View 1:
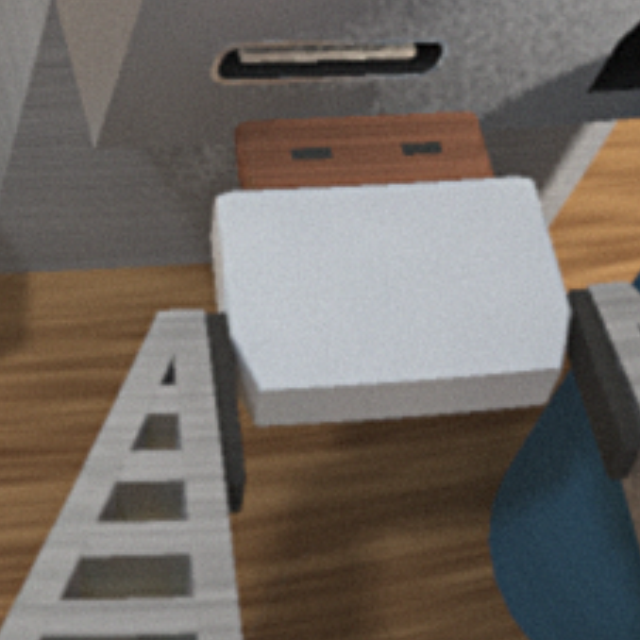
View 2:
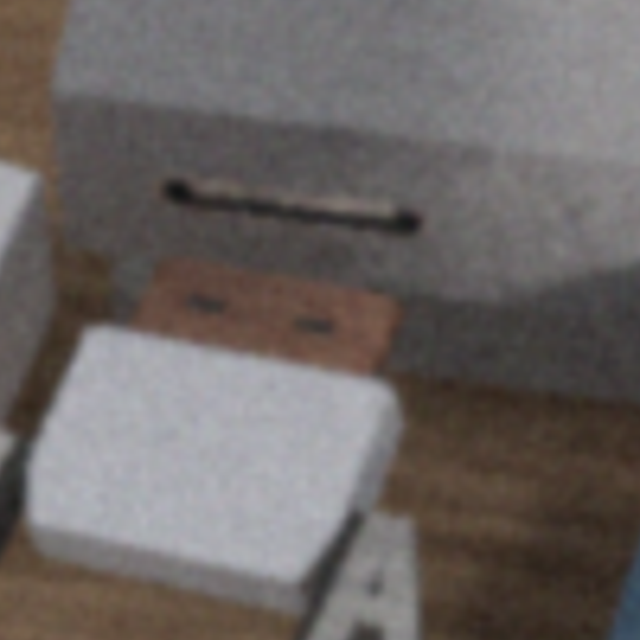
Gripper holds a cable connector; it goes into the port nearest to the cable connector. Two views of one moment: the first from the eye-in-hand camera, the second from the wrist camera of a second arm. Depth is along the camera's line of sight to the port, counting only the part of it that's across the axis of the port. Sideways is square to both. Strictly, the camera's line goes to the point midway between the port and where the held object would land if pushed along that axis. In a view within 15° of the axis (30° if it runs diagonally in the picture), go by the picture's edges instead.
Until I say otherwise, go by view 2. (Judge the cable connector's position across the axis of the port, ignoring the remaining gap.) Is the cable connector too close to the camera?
No.
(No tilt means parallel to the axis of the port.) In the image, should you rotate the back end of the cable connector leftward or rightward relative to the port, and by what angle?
Rightward, 11°
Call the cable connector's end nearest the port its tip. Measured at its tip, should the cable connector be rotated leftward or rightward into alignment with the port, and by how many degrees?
Leftward, 11°
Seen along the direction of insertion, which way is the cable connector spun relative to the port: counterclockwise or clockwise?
It's spun counterclockwise.
